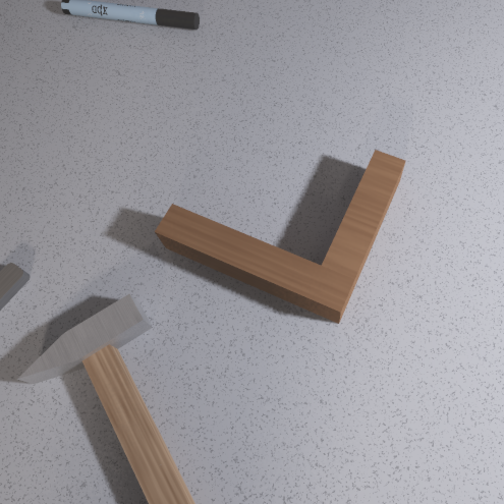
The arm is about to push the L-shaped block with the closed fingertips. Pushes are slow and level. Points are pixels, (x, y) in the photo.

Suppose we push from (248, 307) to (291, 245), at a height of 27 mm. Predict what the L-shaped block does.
It slides along with almost no turn.
